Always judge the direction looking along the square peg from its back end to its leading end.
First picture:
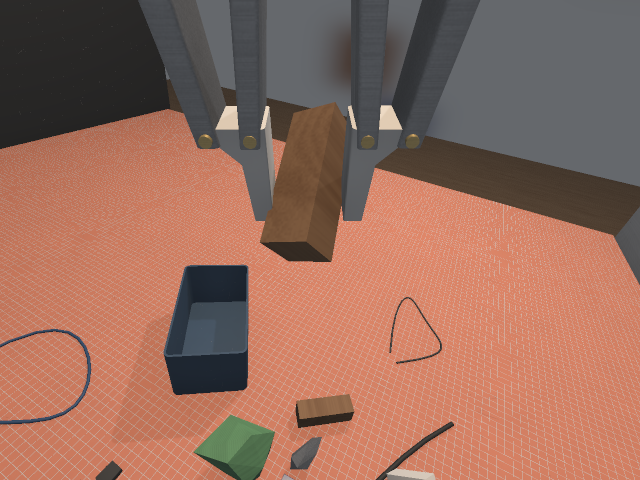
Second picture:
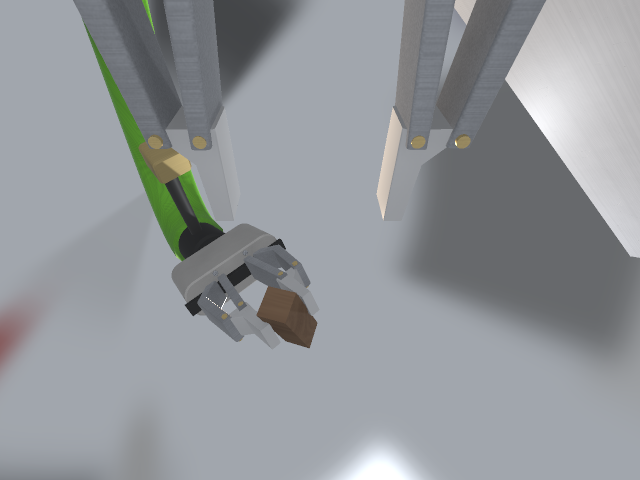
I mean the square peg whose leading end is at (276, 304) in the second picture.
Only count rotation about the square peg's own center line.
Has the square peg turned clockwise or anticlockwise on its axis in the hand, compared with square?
Clockwise
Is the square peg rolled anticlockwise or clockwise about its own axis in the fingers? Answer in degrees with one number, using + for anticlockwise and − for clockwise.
-29
